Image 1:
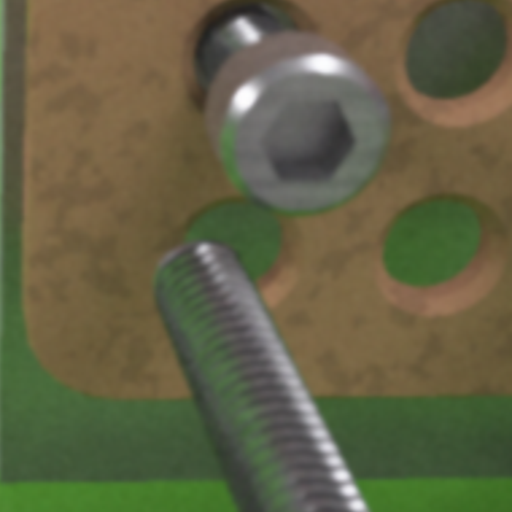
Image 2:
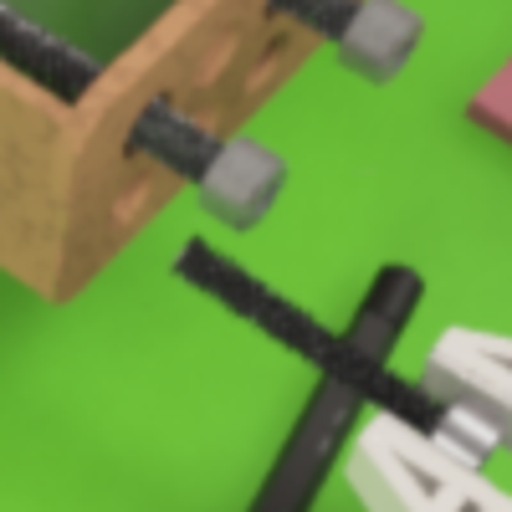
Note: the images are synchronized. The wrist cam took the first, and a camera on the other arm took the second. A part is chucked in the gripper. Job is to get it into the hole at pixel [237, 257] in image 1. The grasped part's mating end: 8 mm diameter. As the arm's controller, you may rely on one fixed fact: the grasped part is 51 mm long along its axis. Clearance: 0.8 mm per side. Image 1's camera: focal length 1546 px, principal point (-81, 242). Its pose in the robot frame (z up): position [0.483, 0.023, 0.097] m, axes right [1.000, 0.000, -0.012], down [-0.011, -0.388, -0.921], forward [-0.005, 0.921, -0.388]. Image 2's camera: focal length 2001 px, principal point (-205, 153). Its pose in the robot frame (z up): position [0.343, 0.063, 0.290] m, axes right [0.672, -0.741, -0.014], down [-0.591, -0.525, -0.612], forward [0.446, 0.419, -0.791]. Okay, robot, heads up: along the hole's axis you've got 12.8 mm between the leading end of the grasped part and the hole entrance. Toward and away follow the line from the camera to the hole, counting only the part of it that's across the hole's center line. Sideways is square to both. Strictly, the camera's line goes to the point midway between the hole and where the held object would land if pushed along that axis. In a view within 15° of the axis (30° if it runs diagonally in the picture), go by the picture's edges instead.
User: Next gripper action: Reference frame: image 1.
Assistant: Tilt the part's tail end 9.0 degrees toward the camera, pivoting on its leading end. Move the part 3.7 mm right and 5.9 mm away from the camera. Then slide it straight in.
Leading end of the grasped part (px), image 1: (198, 278)
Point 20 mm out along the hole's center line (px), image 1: (286, 360)
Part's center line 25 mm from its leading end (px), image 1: (285, 475)
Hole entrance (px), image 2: (132, 197)
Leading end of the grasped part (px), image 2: (182, 252)
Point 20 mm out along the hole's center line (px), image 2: (241, 269)
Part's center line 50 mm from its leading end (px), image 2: (478, 454)
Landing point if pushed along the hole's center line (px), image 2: (112, 206)
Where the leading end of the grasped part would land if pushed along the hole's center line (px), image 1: (174, 219)
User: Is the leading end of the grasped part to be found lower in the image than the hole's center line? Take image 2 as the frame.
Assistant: Yes
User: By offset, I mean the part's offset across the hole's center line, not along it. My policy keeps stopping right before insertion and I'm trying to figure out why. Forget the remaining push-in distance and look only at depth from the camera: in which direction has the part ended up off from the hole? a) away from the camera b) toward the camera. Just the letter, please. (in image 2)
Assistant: b
